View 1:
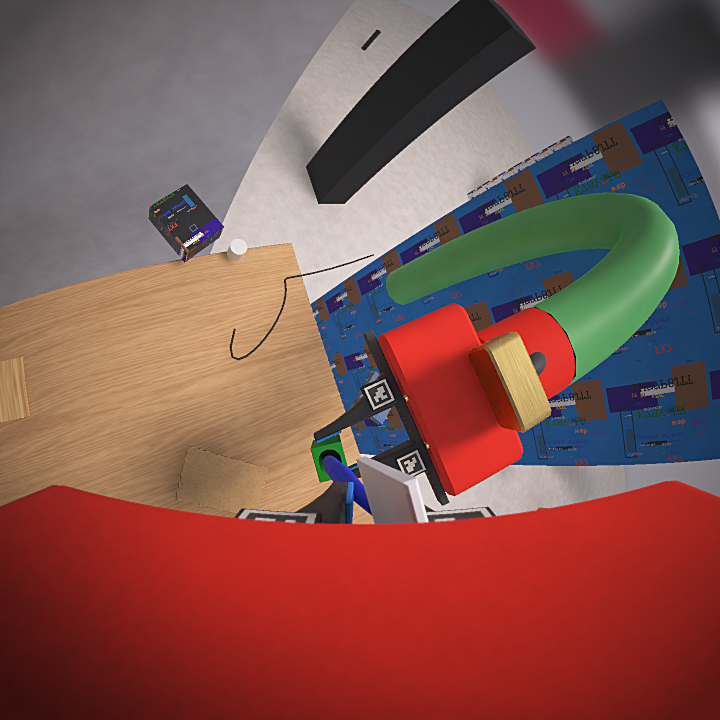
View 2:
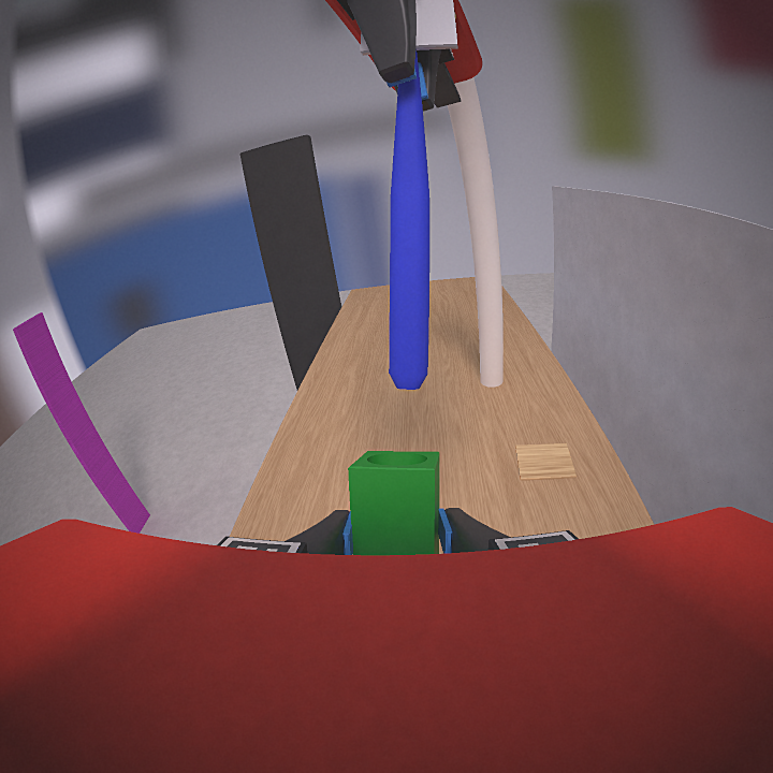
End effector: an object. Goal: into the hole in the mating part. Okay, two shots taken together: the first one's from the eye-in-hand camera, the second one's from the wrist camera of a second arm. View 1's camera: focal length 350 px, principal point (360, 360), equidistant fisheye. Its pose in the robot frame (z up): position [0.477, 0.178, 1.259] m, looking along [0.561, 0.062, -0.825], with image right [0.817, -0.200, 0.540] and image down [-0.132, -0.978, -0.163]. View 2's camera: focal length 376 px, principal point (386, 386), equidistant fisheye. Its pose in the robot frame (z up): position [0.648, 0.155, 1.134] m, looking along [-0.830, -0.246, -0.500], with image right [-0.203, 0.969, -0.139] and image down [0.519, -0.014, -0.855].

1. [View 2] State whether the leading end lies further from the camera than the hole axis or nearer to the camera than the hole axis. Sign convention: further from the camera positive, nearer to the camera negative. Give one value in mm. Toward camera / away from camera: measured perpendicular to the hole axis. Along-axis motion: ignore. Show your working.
View 2: leading end at (408, 387), hole at (397, 458)
View 1: leading end at (329, 463), hole at (330, 462)
Let g be the gap along the axis, d the offset away from view 2's camera, and s the offset to the right in view 2
s ≈ 3.4 mm
In view 2 it looks 19.1 mm out along the axis: 0.97 g + 0.24 d = 19.1
In view 1 it looks -0.7 mm across the axis (right is positive): -0.93 d - 0.37 s = -0.7
Solving: g = 19.8 mm, d = -0.6 mm
Answer: -0.6
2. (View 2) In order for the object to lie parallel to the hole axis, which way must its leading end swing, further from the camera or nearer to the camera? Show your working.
Leading end at (408, 387)
50 mm back along its center line: (410, 204)
If it were straight, that would be at (402, 213)
The difference has a component of 10.0 px nearer to the camera
At about 1.42 px/mm, that's 10.0 / 1.42 = 7.0 mm
Its back end leans asin(7.0 / 50) = 8° that way, so its leading end points further from the camera
Answer: Nearer
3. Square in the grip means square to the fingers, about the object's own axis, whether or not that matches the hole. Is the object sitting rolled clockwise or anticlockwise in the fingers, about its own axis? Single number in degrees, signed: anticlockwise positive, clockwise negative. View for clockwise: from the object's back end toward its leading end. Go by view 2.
15
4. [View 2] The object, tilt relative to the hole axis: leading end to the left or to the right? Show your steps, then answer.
Leading end at (408, 387)
50 mm back along its center line: (410, 204)
If it were straight, that would be at (402, 213)
The difference has a component of 7.4 px to the right
At about 3.61 px/mm, that's 7.4 / 3.61 = 2.0 mm
Its back end leans asin(2.0 / 50) = 2° that way, so its leading end points to the left
Answer: Left
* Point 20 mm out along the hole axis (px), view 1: (330, 469)
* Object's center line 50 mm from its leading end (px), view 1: (343, 477)
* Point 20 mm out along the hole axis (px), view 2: (395, 387)
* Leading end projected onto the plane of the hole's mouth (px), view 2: (409, 459)
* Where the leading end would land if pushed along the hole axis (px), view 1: (329, 457)
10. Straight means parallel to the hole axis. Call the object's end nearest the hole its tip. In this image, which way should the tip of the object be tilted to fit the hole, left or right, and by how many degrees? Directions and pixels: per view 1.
Right, 6 degrees
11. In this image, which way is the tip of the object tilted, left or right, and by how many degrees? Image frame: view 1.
Left, 6 degrees
